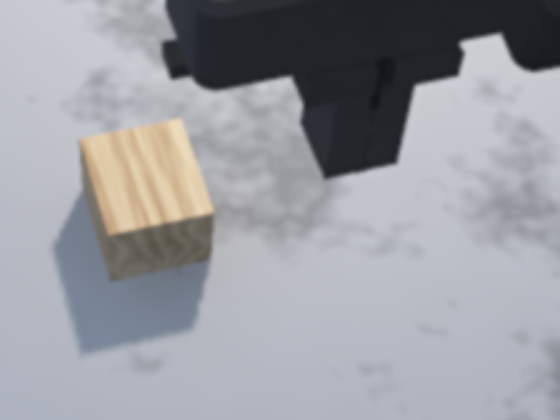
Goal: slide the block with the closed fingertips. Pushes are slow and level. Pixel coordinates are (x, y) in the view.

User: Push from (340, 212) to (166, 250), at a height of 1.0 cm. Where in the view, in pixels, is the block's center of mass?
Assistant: (145, 199)

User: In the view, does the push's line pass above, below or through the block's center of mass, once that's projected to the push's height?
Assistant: Below it

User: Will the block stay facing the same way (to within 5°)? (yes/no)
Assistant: no
